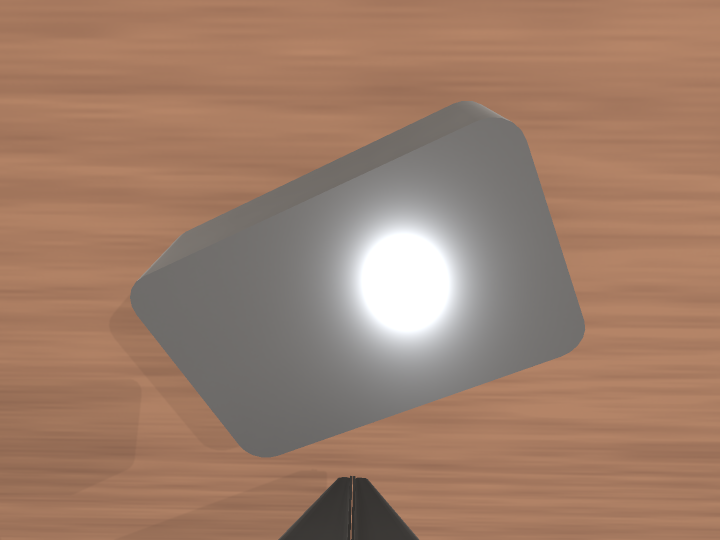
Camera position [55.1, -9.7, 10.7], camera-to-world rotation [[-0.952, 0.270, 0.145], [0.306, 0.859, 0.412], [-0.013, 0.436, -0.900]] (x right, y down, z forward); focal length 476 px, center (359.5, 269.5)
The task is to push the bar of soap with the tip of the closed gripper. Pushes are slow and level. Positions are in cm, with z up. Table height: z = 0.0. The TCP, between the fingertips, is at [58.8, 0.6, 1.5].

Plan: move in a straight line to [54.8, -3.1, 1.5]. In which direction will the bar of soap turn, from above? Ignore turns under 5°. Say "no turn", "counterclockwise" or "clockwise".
counterclockwise
